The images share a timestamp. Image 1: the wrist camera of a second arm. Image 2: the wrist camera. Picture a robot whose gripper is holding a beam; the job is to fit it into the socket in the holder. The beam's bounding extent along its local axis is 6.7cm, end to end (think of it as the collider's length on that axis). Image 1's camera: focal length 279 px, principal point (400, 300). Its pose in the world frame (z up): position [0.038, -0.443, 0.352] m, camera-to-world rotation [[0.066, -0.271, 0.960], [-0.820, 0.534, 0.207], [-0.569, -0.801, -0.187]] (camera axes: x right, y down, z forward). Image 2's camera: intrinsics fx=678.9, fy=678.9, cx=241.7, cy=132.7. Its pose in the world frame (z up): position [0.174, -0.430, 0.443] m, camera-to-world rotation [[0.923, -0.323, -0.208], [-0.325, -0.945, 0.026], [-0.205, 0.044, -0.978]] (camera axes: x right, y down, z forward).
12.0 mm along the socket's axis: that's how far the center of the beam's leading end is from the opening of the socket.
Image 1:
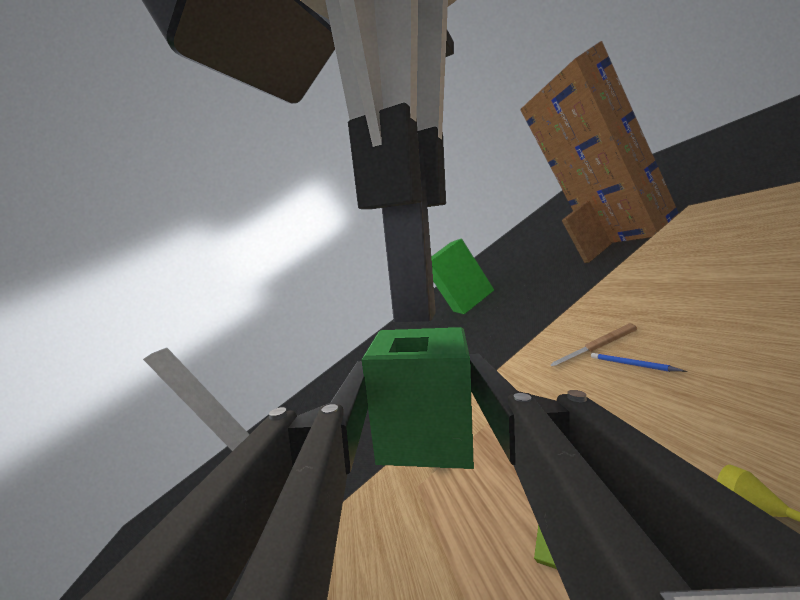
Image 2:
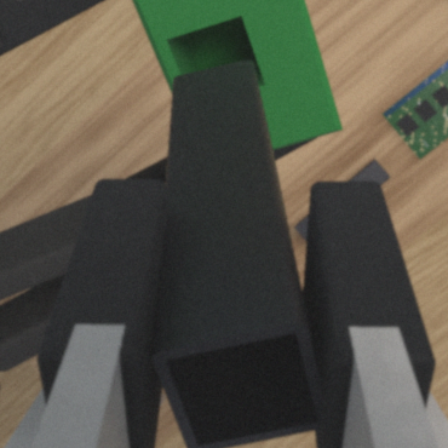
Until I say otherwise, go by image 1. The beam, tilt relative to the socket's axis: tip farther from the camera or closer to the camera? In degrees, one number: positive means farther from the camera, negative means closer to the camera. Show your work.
If it were straight, the beam would be seen about 73° from end-on
It's seen about 76° from end-on
Its rear end leans 76 - 73 = 3° farther from the camera, so its tip points closer to the camera
So: -3
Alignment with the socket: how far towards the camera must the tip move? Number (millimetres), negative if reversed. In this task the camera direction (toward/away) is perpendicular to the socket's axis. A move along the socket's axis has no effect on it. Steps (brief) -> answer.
Image 1: tip at (415, 316), socket at (409, 344)
Image 2: tip at (221, 104), socket at (216, 62)
Let g be the gap along the axis, d the offset away from image 1's camera, and s the offset to the right in image 1
s ≈ 3.3 mm
In image 1 it looks 10.9 mm out along the axis: 0.92 g + 0.38 d - 0.01 s = 10.9
In image 2 it looks 1.2 mm across the axis (right is positive): 0.87 d + 0.49 s = 1.2
Solving: g = 12.1 mm, d = -0.5 mm
So: -0.5
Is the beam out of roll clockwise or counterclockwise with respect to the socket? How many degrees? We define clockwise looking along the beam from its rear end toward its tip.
6° clockwise
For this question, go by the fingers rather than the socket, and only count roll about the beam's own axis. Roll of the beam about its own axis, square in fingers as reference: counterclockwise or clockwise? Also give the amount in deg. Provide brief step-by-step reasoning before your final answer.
Across its tip, its midline runs from (397, 317) to (433, 316)
Square in the fingers, that would run from (399, 316) to (432, 317)
So it's rolled about 13° counterclockwise
So: 13° counterclockwise
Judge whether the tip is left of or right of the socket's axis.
Right
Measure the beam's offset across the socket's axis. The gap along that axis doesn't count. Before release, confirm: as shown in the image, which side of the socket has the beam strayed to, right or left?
Right
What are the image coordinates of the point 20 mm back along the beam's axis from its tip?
(411, 267)
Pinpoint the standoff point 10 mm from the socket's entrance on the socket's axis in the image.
(407, 321)
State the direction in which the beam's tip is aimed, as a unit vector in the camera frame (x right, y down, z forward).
[0.10, 0.98, 0.18]
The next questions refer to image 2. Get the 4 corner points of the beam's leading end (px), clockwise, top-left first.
(171, 77), (252, 58), (269, 130), (192, 147)
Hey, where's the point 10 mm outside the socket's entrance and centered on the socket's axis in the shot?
(215, 84)
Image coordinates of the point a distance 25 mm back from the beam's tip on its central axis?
(227, 174)
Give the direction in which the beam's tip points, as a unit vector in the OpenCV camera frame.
[-0.06, -0.46, 0.88]
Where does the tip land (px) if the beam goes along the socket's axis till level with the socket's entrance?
(222, 77)
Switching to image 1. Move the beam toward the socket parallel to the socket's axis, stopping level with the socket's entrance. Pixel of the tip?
(417, 344)
